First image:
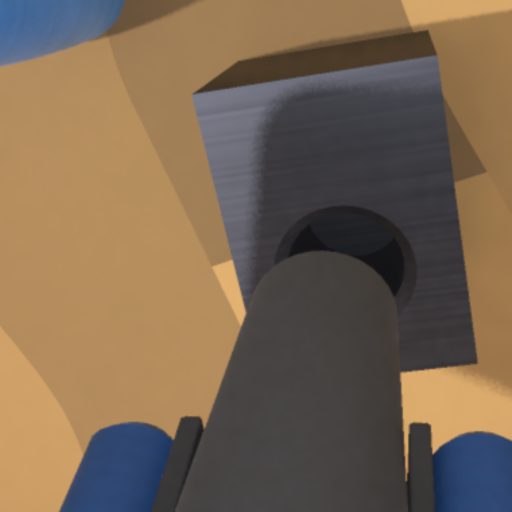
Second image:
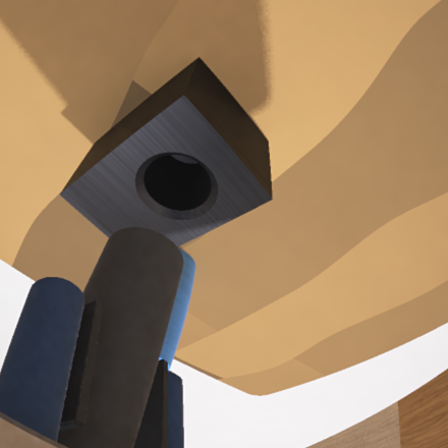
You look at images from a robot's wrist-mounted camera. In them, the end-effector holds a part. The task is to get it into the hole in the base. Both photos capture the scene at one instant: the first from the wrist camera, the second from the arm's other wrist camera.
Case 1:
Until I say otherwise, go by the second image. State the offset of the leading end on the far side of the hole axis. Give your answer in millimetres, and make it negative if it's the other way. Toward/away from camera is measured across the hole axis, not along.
4
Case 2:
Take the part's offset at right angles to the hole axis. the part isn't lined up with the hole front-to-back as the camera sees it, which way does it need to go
forward, toward the camera
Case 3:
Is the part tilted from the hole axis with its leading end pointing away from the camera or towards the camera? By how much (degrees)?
Away, 1°
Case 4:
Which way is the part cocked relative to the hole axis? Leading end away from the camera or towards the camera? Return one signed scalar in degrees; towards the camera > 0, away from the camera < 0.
-1
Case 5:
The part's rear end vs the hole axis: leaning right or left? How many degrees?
Left, 1°
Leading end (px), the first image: (323, 318)
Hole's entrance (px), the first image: (345, 272)
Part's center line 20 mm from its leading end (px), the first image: (308, 417)
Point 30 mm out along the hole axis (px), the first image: (328, 380)
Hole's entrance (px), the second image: (175, 188)
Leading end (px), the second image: (144, 257)
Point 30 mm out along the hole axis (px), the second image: (151, 270)
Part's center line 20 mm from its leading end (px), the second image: (118, 326)
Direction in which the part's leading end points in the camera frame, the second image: [0.26, -0.62, 0.74]
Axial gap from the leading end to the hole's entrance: 23 mm
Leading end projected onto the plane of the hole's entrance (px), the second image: (163, 197)
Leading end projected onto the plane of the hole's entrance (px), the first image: (337, 245)
